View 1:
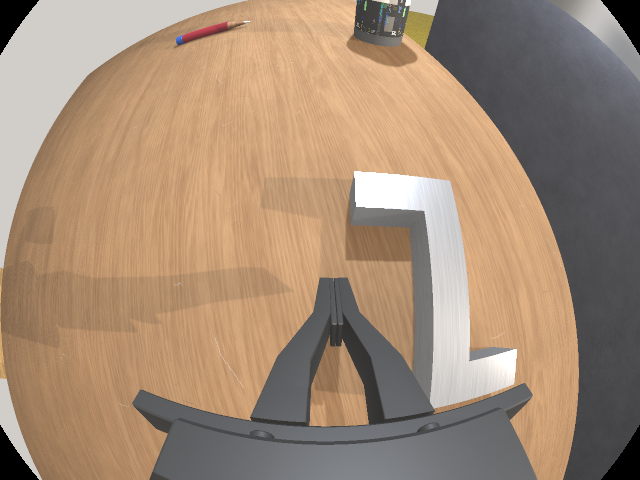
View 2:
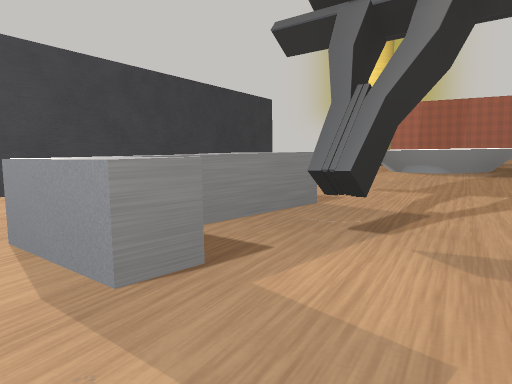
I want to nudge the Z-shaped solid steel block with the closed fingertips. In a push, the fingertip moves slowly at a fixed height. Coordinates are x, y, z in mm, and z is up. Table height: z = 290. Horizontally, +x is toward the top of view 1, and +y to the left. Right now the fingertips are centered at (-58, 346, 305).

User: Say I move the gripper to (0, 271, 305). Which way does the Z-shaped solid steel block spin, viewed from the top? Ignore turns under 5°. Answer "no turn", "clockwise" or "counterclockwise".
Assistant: clockwise

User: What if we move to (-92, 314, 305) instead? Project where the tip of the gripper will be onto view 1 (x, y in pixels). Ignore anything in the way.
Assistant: (399, 356)

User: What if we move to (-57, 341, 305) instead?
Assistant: (344, 285)
